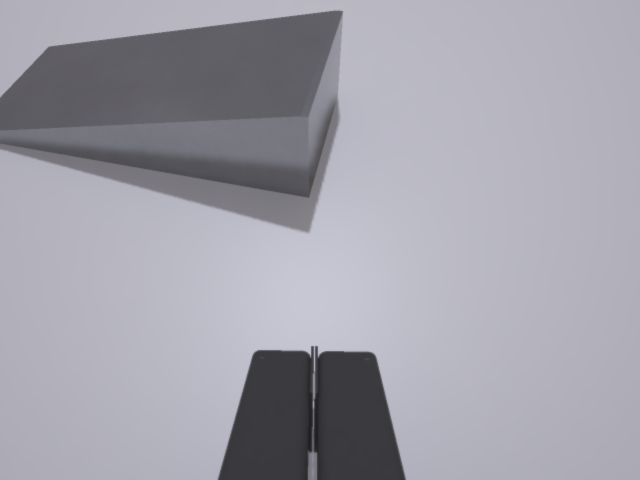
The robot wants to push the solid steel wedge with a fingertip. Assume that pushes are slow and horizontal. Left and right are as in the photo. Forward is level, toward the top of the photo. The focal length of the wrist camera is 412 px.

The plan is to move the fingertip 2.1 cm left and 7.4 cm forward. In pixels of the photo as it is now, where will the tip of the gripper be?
(247, 124)

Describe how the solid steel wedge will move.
It slides, and turns counterclockwise by about 10° (seen from above).

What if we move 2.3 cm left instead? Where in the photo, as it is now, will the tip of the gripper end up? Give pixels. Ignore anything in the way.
(203, 372)

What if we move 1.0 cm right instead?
(363, 372)

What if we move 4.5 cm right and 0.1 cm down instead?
(524, 374)
